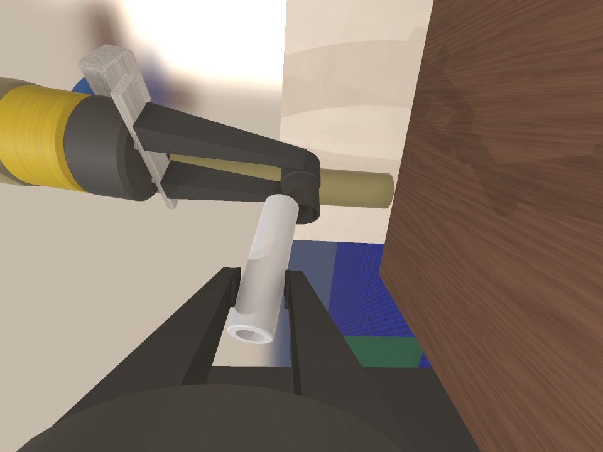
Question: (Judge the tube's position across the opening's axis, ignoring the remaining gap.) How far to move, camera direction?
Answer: 12.3 mm away from the camera.
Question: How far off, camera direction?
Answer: 12.3 mm too close to the camera.
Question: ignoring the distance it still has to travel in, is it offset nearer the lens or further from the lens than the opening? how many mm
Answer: nearer the lens, 12.3 mm
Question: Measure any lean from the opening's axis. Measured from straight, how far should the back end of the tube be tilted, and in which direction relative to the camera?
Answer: 9°, away from the camera
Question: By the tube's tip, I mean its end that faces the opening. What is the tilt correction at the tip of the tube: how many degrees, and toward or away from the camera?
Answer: 9° toward the camera
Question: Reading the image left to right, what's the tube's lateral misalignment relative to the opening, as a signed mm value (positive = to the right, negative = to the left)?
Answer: -12.3 mm
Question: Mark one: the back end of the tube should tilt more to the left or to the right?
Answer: right
